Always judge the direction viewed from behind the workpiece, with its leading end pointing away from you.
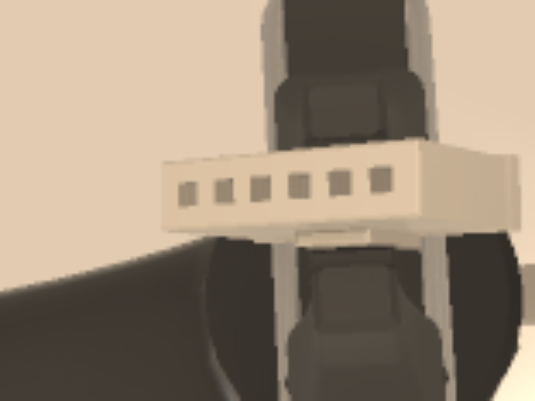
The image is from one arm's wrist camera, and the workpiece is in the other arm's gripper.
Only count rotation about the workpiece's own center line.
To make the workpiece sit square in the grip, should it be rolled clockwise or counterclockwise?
Clockwise
